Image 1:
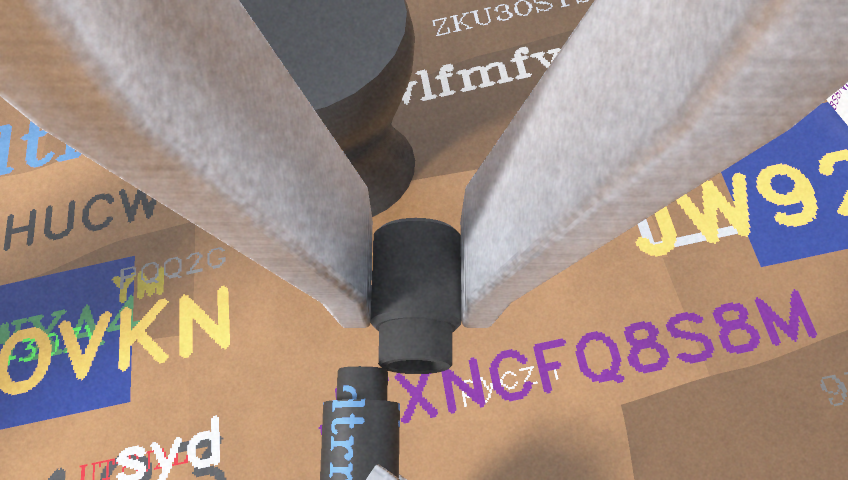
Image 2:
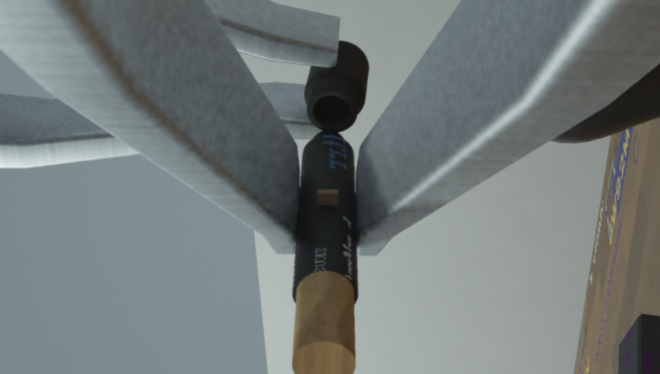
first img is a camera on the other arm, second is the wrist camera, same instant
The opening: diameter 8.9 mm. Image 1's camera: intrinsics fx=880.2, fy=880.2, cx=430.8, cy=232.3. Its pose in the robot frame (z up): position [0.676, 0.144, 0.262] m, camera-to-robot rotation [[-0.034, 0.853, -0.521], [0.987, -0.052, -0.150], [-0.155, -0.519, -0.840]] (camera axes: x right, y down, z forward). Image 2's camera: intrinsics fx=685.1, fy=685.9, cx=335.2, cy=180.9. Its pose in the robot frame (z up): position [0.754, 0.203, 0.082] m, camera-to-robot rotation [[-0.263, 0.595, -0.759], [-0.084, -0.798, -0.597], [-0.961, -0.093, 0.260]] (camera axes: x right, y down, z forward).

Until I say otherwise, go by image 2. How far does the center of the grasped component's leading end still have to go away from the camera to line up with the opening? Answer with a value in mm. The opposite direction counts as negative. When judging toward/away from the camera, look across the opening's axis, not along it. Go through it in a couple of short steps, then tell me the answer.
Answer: Image 2: tip at (328, 143), opening at (331, 112)
Image 1: tip at (362, 369), opening at (415, 366)
Let g be the gap along the axis, d the offset away from image 2's camera, and s the offset to the right in image 2
s ≈ 0.6 mm
In image 2 it looks 7.7 mm out along the axis: 0.53 g + 0.85 d = 7.7
In image 1 it looks 0.6 mm out along the axis: 0.97 g - 0.01 d + 0.22 s = 0.6
Solving: g = 0.6 mm, d = 8.7 mm
So: -8.7

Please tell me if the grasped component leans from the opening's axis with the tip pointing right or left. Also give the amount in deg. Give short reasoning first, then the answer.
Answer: Tip at (328, 143)
50 mm back along its center line: (325, 293)
If it were straight, that would be at (301, 290)
The difference has a component of 23.8 px right
At about 5.27 px/mm, that's 23.8 / 5.27 = 4.5 mm
Its back end leans asin(4.5 / 50) = 5° that way, so its tip points left
So: left, 5°

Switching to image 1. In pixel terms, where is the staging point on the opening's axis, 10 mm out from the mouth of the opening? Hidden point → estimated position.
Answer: (414, 427)

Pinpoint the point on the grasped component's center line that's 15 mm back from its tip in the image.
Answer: (360, 462)

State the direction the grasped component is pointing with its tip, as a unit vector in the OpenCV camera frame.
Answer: [0.01, -0.96, 0.28]

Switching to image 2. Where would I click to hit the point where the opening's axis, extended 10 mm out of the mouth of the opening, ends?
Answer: (327, 135)

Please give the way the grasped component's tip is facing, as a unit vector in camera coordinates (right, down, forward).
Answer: [0.00, -0.61, 0.79]

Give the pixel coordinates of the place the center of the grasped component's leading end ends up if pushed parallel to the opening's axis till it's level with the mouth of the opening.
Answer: (328, 142)

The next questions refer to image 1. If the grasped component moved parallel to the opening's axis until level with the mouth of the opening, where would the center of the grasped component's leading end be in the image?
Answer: (363, 366)
